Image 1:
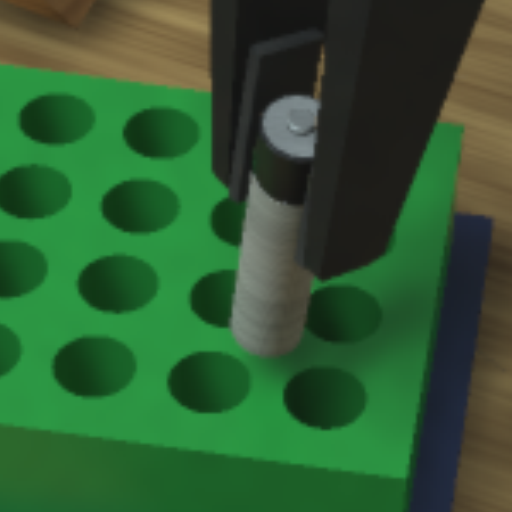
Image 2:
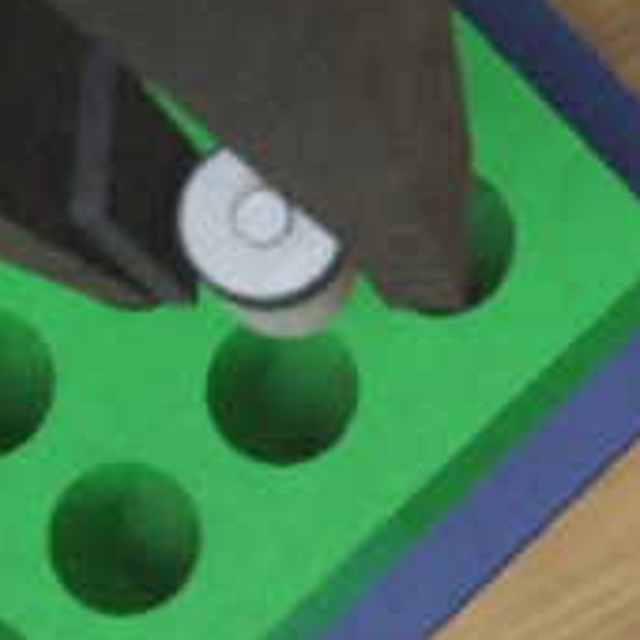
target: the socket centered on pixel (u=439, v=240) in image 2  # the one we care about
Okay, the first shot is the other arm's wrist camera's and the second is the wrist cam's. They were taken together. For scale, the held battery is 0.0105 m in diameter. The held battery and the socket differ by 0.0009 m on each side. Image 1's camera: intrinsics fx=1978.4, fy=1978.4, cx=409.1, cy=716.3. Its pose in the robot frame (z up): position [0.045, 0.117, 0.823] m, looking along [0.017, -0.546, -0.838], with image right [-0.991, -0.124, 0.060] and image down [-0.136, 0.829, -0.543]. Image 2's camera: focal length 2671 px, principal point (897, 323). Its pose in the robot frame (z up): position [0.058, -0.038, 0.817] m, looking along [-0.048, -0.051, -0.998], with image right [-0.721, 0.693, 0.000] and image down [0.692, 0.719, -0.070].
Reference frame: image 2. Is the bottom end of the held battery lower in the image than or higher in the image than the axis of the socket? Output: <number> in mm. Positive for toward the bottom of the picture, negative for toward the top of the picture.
3.0

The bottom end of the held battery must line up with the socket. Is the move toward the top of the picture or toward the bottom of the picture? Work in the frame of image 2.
up

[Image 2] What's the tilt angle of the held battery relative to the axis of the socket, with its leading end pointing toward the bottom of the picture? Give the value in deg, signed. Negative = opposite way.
-1.0

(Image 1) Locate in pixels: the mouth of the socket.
(325, 397)

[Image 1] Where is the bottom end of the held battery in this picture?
(266, 328)

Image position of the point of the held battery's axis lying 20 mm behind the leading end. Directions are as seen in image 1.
(280, 243)

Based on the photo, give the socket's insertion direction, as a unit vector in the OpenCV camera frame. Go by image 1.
[-0.06, 0.54, 0.84]

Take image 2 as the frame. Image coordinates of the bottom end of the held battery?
(287, 269)

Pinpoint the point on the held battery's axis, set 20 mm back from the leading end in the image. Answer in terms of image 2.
(277, 249)

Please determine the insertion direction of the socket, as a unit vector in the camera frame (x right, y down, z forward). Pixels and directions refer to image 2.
[0.00, 0.07, 1.00]

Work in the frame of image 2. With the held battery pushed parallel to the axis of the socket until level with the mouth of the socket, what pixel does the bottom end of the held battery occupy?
(309, 277)

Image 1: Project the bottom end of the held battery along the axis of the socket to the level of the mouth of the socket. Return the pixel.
(266, 363)
